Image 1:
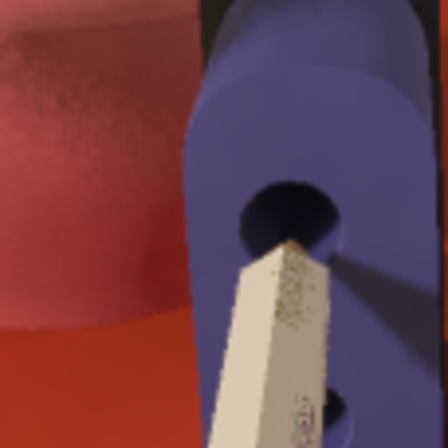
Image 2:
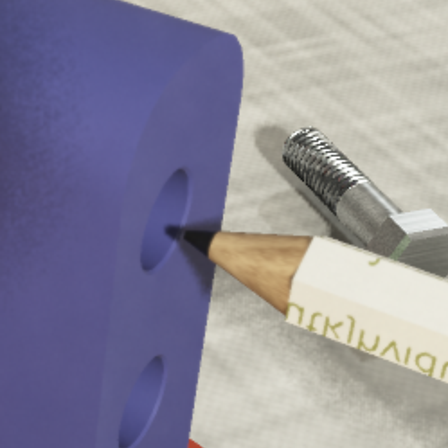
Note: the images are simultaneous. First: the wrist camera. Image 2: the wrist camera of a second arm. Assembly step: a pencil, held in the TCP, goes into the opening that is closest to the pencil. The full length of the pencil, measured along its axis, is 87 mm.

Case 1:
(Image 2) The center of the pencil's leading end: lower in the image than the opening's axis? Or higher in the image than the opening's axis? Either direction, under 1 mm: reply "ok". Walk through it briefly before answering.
Leading end at [185, 234], opening at [167, 221]
Gap along the axis ≈ 2.0 mm
Pushed straight in, it lands at [166, 227]
Its miss has a component of 6.2 px toward the bottom of the picture
Scale that way ≈ 10.67 px/mm
Offset = 6.2 / 10.67 = 0.6 mm
Answer: ok

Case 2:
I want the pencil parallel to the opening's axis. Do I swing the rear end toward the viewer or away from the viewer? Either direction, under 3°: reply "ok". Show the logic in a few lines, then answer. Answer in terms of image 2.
Leading end at [185, 234]
20 mm back along its center line: [389, 309]
If it were straight, that would be at [389, 309]
The difference has a component of 0.0 px toward the viewer
At about 2.09 px/mm, that's 0.0 / 2.09 = 0.0 mm
Its rear end leans asin(0.0 / 20) = 0° that way
Answer: ok

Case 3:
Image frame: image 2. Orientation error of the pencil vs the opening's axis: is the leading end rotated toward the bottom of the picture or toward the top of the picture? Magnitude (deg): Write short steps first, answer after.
Leading end at [185, 234]
20 mm back along its center line: [389, 309]
If it were straight, that would be at [389, 309]
The difference has a component of 0.0 px toward the bottom of the picture
At about 11.34 px/mm, that's 0.0 / 11.34 = 0.0 mm
Its rear end leans asin(0.0 / 20) = 0° that way
Answer: 0°
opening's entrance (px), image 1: [292, 229]
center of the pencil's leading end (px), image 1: [291, 243]
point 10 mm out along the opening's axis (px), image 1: [287, 267]
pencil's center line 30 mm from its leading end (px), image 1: [275, 375]
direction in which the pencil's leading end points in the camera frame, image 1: [-0.07, -0.36, 0.93]
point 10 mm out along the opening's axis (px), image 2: [265, 256]
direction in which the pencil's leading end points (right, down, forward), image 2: [-0.85, -0.32, 0.41]
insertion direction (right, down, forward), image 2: [-0.85, -0.32, 0.41]
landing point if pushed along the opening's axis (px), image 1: [292, 236]
